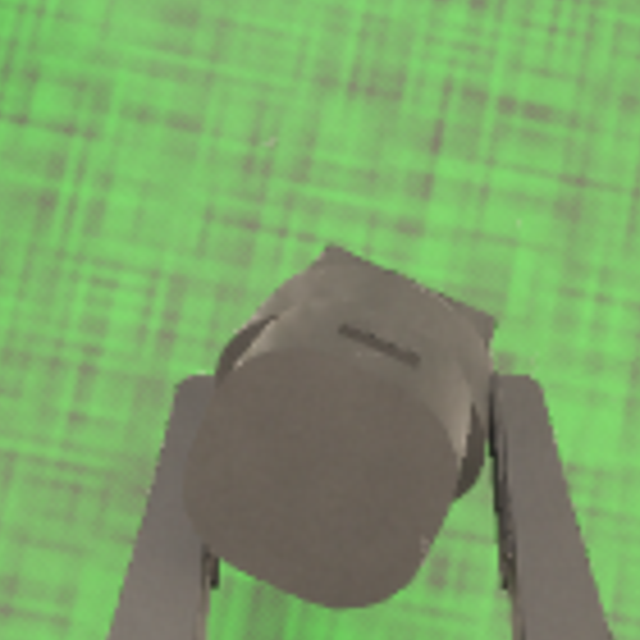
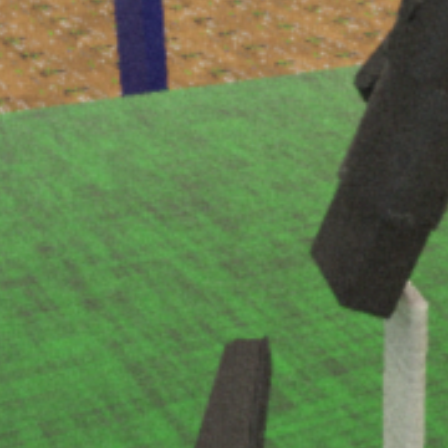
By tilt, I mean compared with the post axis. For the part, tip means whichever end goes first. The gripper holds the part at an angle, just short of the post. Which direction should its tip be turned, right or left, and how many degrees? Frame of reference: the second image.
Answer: Right, 23 degrees
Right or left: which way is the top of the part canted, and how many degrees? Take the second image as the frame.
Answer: Right, 23 degrees
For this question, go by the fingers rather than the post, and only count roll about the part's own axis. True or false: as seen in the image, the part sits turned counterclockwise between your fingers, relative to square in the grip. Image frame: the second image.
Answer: False
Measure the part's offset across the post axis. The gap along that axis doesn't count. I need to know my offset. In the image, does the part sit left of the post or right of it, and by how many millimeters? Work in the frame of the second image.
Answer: Left of it, 10.1 mm
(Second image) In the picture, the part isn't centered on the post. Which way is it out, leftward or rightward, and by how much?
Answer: Leftward, 10.1 mm
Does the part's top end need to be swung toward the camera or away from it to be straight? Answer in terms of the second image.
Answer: The top end needs to be swung toward the camera.
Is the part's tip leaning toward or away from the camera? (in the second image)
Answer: It's leaning toward the camera.
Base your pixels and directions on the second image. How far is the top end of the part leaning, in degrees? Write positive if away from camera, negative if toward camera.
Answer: +5°
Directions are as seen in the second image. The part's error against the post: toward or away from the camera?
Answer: Toward
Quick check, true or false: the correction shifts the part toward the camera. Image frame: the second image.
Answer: False
